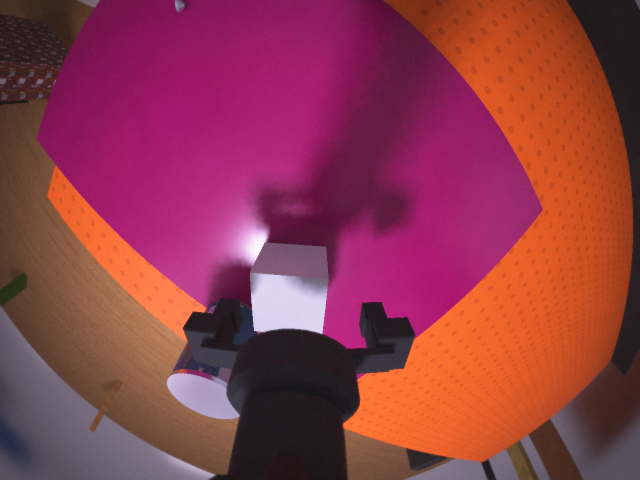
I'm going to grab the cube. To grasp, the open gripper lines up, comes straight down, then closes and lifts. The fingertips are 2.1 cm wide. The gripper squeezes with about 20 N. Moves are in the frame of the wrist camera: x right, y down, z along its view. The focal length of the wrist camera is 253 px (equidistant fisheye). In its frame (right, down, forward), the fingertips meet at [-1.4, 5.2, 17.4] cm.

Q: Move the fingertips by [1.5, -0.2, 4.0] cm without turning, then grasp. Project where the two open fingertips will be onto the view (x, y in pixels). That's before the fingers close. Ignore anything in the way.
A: [271, 296] and [370, 297]

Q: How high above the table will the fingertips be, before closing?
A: 4.3 cm

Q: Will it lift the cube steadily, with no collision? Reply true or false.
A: false

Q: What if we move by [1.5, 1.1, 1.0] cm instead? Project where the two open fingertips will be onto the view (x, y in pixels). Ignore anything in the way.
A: [264, 321] and [376, 322]

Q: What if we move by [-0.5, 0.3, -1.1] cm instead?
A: [230, 318] and [356, 322]
